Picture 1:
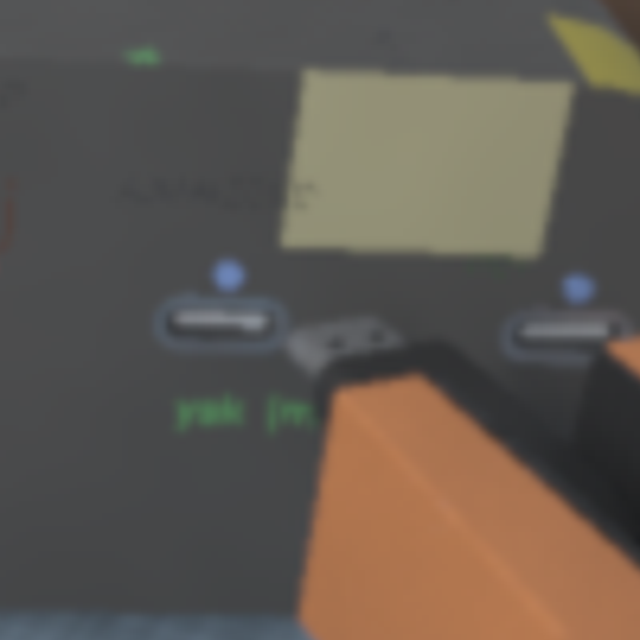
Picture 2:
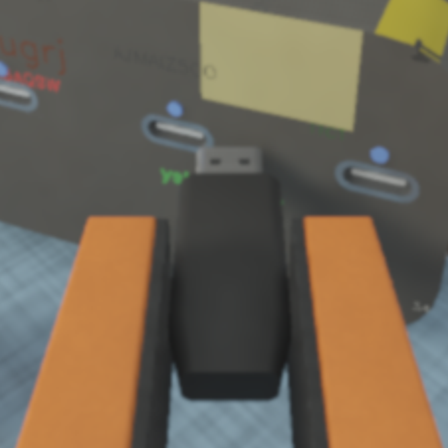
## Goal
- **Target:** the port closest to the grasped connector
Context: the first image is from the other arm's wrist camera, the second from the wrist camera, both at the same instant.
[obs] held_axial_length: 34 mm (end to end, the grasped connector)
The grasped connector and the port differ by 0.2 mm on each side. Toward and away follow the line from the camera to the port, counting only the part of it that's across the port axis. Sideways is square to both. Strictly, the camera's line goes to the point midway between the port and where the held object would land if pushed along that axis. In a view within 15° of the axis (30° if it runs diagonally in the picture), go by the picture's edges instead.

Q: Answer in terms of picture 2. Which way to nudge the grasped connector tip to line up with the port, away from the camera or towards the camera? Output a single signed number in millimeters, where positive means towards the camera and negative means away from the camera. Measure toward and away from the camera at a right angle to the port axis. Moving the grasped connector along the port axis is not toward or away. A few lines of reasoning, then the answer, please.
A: Picture 2: tip at (229, 153), port at (177, 133)
Picture 1: tip at (331, 335), port at (222, 324)
Let g be the gap along the axis, d the offset away from picture 2's camera, and s the offset to the right in picture 2
s ≈ 7.1 mm
In picture 2 it looks -2.0 mm out along the axis: 0.69 g + 0.72 d - 0.03 s = -2.0
In picture 1 it looks 7.7 mm across the axis (right is positive): -0.74 d + 0.68 s = 7.7
Solving: g = 1.5 mm, d = -3.9 mm
=> -3.9

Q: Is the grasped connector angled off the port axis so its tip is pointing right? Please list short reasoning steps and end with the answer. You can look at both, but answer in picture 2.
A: Tip at (229, 153)
30 mm back along its center line: (229, 350)
If it were straight, that would be at (119, 330)
The difference has a component of 100.7 px right
At about 10.36 px/mm, that's 100.7 / 10.36 = 9.7 mm
Its tail end leans asin(9.7 / 30) = 19° that way, so its tip points left
=> No

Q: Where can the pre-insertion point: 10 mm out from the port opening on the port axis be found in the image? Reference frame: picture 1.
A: (240, 388)

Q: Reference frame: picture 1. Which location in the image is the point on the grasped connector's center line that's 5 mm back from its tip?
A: (366, 366)

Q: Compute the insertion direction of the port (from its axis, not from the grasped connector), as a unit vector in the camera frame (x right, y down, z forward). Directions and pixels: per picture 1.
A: [-0.09, -0.55, 0.83]

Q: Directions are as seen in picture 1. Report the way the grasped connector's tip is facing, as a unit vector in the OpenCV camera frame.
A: [-0.44, -0.53, 0.72]

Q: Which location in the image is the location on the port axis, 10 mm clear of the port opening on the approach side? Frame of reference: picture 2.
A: (143, 179)

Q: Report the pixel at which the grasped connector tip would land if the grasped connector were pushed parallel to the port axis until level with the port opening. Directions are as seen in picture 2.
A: (234, 146)

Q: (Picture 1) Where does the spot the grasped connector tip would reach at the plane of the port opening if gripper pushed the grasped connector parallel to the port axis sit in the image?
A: (328, 325)
